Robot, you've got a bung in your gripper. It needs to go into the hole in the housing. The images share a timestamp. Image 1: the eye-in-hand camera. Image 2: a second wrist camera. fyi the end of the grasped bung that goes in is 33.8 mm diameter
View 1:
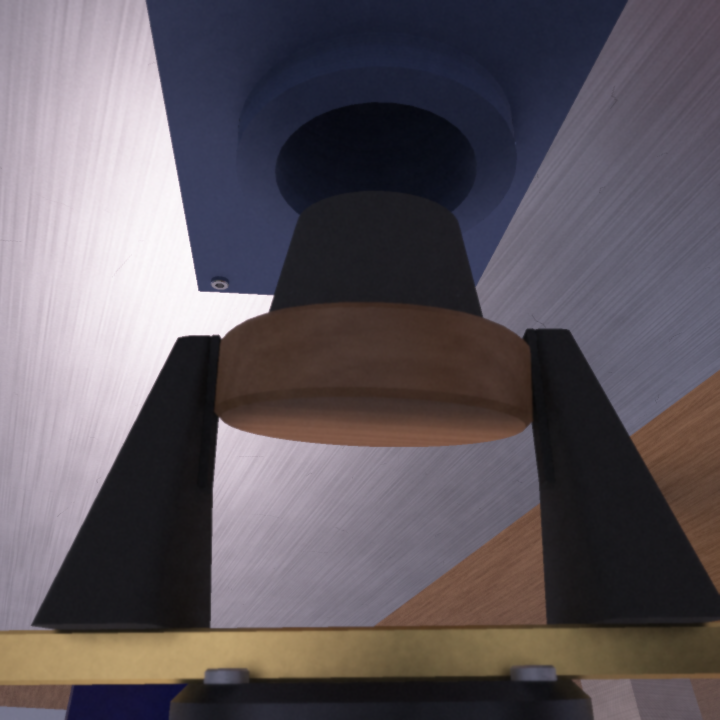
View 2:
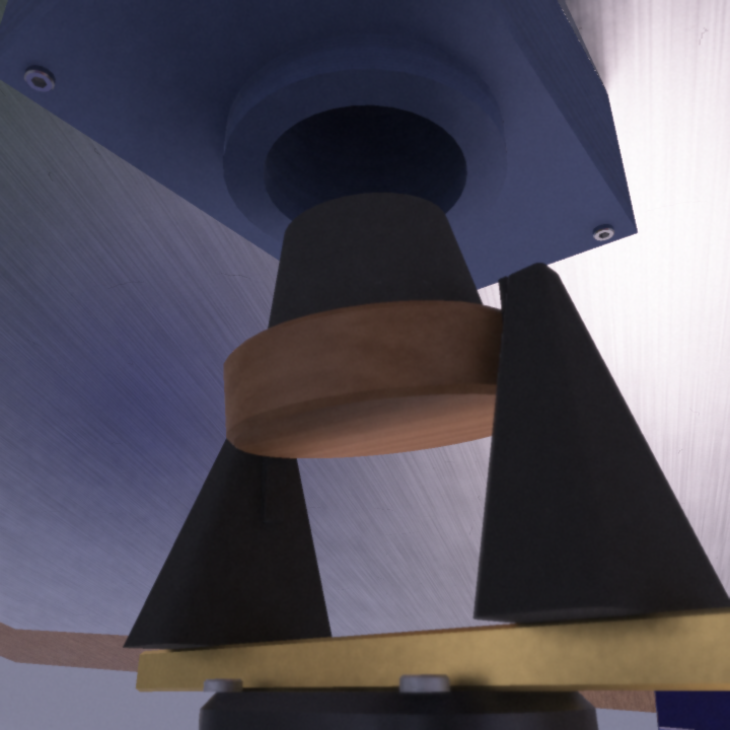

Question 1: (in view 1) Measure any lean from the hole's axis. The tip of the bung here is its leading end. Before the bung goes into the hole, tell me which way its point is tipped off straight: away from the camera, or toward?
Toward

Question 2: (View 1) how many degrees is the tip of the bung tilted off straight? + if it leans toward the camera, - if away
+10°

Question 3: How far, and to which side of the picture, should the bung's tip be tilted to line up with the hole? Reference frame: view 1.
3° to the left
